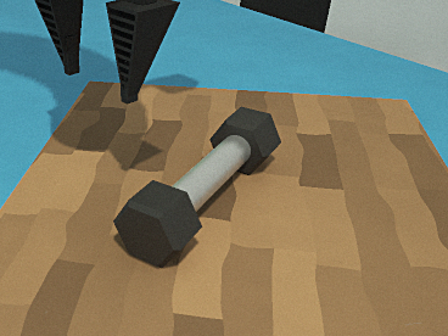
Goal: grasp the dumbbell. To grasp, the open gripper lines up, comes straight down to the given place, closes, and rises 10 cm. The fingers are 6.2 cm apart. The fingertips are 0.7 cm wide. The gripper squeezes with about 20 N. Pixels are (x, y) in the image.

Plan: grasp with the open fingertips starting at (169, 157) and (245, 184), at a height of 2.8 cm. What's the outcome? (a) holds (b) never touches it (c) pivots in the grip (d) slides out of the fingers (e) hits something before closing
d
